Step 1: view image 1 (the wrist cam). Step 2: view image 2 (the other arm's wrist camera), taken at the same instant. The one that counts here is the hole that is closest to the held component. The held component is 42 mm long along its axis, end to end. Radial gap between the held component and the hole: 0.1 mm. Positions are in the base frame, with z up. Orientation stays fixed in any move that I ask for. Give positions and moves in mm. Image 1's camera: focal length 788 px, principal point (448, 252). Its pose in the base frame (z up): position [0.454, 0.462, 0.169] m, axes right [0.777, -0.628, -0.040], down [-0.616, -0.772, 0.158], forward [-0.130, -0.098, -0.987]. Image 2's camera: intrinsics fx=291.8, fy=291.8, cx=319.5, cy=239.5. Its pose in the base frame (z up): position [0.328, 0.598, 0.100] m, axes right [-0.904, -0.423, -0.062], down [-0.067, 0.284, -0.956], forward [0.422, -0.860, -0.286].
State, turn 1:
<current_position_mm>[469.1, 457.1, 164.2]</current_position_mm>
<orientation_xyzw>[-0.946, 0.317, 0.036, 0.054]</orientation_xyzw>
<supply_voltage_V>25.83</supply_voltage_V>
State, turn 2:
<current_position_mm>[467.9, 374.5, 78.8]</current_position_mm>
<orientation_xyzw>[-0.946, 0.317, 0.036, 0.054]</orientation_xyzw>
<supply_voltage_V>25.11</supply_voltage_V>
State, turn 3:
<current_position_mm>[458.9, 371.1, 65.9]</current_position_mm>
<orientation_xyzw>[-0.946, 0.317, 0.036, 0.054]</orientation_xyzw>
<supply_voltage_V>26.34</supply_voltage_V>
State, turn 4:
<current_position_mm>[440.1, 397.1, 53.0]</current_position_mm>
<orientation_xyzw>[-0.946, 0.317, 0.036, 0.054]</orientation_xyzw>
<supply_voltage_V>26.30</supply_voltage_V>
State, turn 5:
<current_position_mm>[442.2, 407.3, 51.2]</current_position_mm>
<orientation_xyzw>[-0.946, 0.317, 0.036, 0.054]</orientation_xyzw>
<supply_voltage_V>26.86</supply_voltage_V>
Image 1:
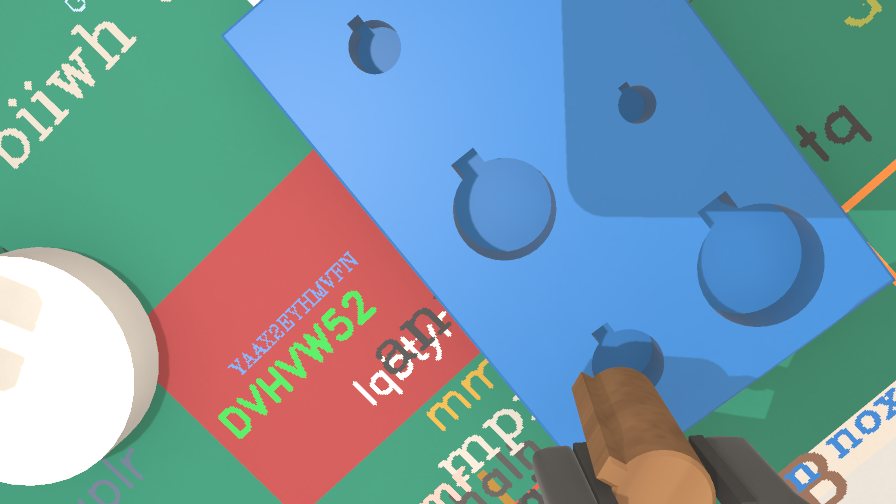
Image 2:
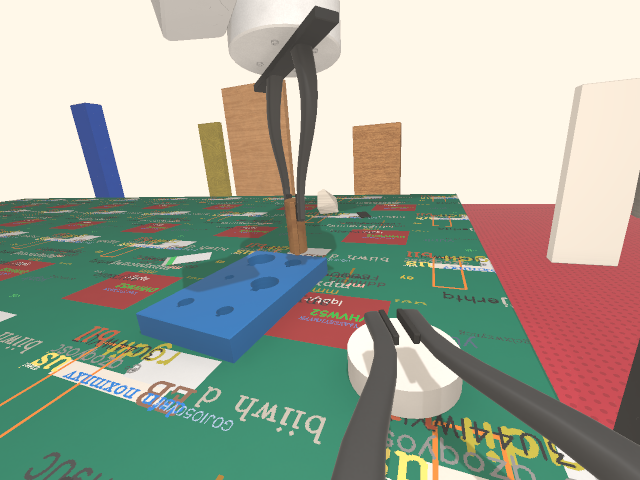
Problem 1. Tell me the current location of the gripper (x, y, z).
[442.2, 407.3, 51.2]
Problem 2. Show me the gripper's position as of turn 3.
[458.9, 371.1, 65.9]
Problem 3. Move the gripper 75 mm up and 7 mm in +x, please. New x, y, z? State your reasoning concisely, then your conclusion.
Now at [442.2, 407.3, 51.2]
Move by [7.0, 0.0, 75.0]
x: 442.2 + 7.0 = 449.2
y: 407.3 + 0.0 = 407.3
z: 51.2 + 75.0 = 126.2
Final answer: [449.2, 407.3, 126.2]
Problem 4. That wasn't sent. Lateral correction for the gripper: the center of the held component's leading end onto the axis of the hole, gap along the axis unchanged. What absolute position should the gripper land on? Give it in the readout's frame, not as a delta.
[447.5, 408.8, 51.2]
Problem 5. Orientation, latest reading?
[-0.946, 0.317, 0.036, 0.054]
